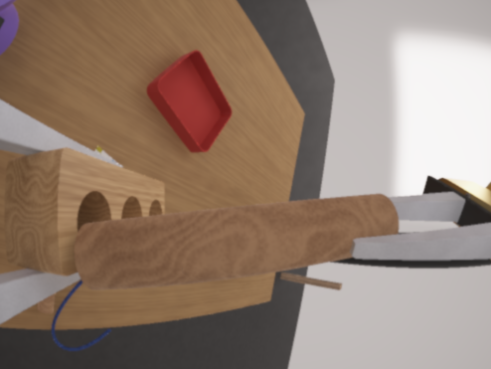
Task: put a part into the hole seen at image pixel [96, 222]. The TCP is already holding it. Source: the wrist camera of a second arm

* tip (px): (92, 256)
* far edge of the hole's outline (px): (111, 225)
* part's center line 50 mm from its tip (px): (212, 245)
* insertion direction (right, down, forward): [-0.99, 0.00, -0.16]
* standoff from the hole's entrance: 2.2 mm
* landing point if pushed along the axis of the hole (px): (88, 256)
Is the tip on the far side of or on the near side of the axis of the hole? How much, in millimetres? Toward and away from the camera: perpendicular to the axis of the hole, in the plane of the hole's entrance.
near side, 5.3 mm
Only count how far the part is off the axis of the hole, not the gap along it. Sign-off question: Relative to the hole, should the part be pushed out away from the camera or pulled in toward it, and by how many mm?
Out away from the camera, 5.3 mm
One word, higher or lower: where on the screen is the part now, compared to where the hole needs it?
lower
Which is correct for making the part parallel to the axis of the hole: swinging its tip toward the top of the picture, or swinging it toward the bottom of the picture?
up
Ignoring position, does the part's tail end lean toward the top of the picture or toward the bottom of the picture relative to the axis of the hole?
up
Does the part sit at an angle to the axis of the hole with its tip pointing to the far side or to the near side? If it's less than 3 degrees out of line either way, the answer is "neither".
near side
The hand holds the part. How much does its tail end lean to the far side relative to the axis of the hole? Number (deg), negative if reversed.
6
